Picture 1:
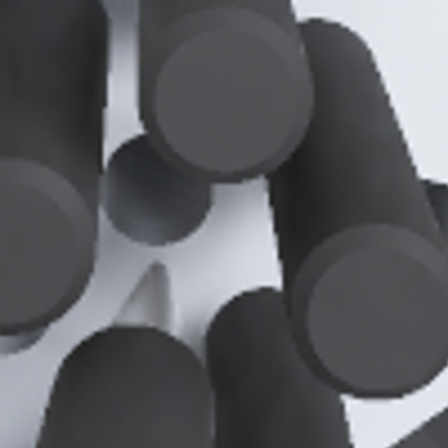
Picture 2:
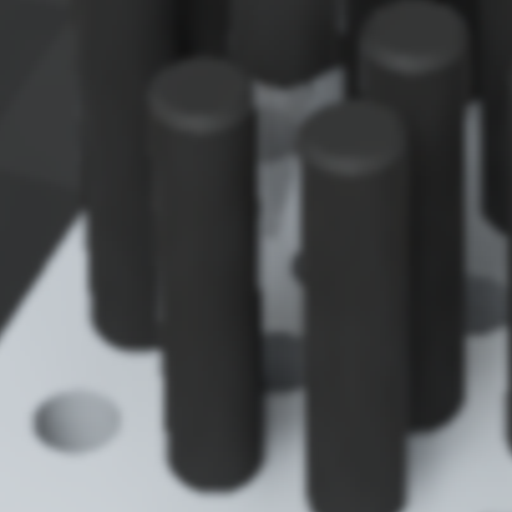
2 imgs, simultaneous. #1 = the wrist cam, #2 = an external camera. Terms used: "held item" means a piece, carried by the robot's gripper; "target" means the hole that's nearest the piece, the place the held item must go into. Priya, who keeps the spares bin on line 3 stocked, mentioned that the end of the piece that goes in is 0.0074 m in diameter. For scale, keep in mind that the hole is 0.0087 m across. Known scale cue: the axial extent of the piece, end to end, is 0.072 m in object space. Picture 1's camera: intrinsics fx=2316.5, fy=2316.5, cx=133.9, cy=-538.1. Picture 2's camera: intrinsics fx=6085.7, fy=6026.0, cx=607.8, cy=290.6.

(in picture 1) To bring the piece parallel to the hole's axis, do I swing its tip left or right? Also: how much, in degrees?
Left, 4°
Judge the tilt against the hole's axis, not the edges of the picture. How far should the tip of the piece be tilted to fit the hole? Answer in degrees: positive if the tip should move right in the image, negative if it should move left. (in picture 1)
-4°
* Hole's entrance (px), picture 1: (156, 189)
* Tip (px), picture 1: (157, 273)
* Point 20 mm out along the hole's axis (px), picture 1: (157, 281)
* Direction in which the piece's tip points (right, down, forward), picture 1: [0.07, 0.00, 1.00]
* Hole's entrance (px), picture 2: (276, 362)
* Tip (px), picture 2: (272, 233)
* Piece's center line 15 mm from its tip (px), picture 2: (278, 116)
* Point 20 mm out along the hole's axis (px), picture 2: (272, 217)
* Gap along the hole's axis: 18 mm
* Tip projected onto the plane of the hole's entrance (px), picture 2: (275, 361)
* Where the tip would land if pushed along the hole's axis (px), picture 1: (156, 192)
